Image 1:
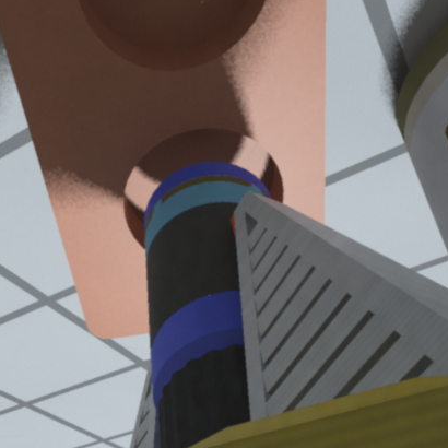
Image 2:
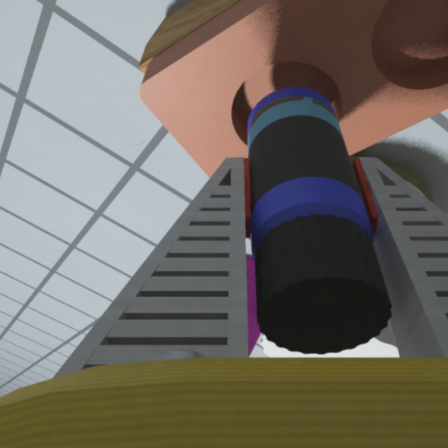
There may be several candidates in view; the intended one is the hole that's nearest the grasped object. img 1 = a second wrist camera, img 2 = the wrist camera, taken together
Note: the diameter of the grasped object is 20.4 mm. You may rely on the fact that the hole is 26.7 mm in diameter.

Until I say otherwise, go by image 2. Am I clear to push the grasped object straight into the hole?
Yes. It's lined up and straight, so guide it straight in.
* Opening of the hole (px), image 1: (203, 203)
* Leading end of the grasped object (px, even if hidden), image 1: (207, 213)
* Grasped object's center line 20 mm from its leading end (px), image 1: (221, 289)
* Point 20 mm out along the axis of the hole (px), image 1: (216, 275)
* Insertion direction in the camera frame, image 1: [0.00, -0.64, 0.77]
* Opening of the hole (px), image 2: (286, 113)
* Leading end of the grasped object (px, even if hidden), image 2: (291, 122)
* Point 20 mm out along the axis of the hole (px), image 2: (295, 163)
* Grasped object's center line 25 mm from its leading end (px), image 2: (302, 192)
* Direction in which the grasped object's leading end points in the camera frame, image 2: [0.00, -0.64, 0.77]
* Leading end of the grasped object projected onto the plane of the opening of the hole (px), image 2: (289, 113)
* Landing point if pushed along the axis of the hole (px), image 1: (204, 200)

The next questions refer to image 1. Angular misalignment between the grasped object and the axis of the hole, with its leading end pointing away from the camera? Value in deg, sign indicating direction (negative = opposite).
0
